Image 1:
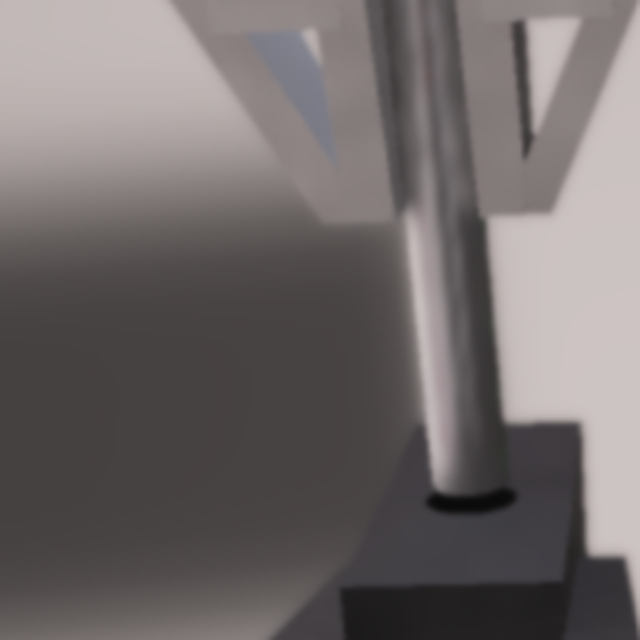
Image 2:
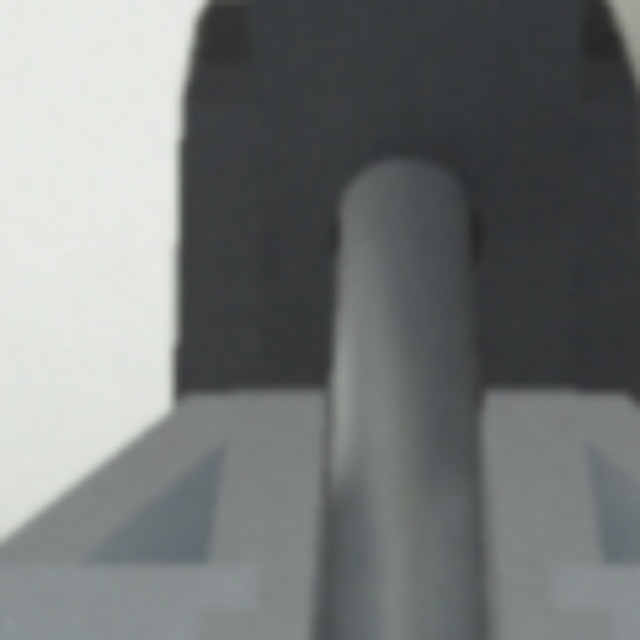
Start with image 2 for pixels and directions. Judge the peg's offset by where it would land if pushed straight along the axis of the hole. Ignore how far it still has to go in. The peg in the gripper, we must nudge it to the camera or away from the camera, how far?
Away from the camera, 1.9 mm.
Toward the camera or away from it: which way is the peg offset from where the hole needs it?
Toward
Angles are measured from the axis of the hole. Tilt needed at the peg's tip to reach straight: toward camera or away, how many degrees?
Away, 2°
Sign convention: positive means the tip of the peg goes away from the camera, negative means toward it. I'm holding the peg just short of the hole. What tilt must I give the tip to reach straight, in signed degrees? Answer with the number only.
2
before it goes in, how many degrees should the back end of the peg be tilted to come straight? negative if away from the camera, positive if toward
+2°
